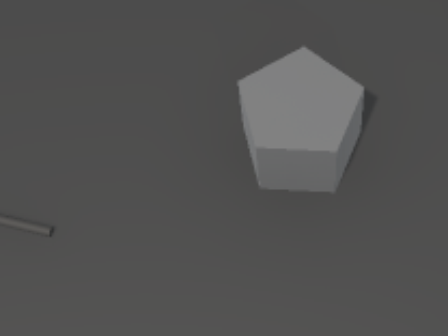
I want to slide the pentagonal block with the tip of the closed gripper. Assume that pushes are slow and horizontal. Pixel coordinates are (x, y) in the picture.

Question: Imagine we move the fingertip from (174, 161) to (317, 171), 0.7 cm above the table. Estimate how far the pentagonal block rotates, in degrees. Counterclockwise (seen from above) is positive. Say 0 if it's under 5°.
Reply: 38
